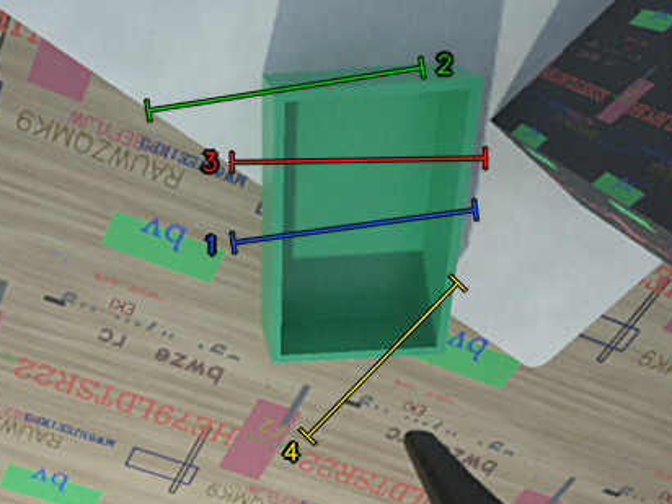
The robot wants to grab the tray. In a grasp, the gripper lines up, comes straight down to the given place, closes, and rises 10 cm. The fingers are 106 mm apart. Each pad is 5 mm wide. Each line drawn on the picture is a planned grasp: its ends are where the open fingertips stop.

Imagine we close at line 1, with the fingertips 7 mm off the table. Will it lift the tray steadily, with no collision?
Yes
